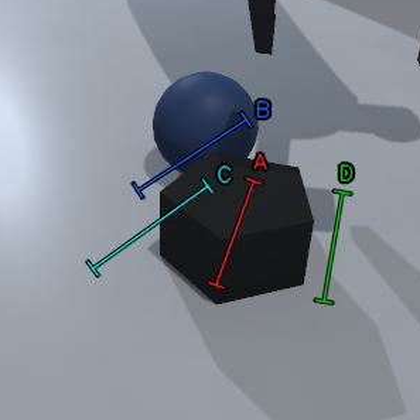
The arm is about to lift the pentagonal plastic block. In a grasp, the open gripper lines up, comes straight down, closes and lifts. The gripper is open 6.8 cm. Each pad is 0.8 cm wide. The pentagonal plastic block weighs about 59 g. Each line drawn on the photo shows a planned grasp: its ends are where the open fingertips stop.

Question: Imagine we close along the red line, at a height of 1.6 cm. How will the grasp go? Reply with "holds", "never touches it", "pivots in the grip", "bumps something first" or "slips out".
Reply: holds
